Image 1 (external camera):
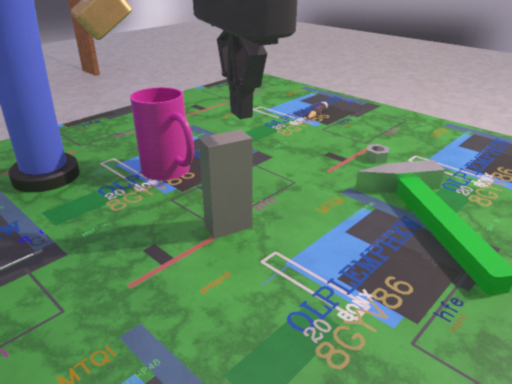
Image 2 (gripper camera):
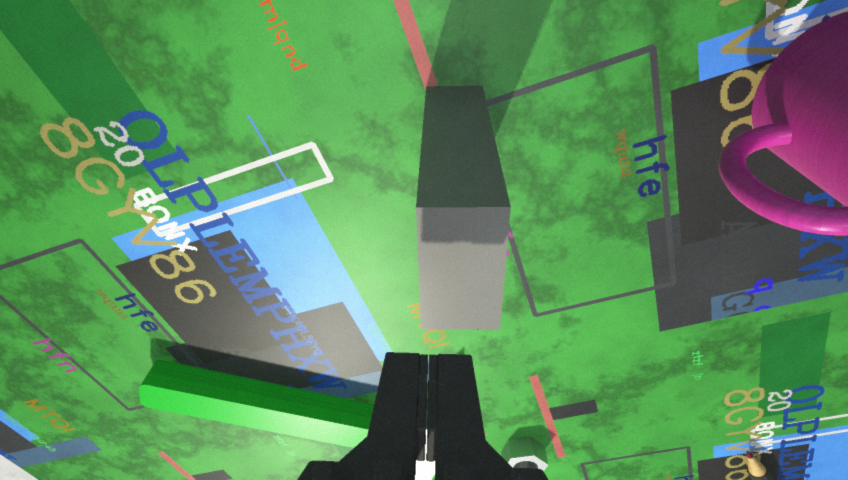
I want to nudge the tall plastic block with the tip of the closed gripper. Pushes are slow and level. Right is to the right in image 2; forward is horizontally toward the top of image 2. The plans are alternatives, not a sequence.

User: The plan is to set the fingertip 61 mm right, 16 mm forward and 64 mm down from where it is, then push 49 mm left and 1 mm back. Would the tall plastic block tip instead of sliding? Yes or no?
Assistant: Yes

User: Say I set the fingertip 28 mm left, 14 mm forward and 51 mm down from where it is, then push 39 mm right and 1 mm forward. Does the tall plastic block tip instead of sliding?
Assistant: Yes
